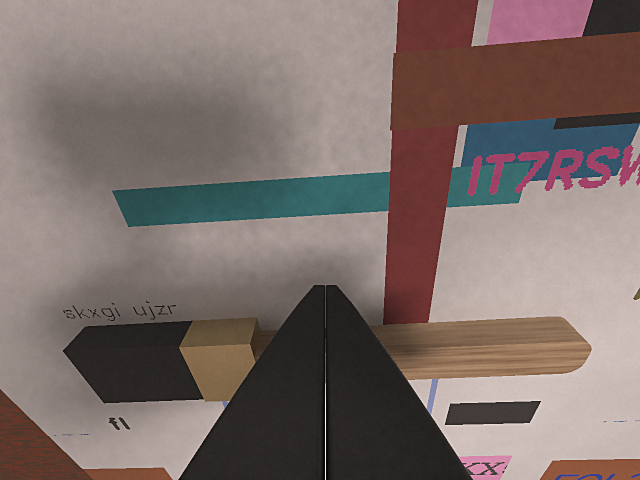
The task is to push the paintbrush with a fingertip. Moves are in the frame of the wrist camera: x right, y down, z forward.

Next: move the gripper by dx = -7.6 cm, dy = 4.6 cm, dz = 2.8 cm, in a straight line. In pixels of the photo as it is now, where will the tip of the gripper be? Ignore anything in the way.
(148, 388)

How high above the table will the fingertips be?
0.8 cm

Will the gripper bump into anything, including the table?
Yes
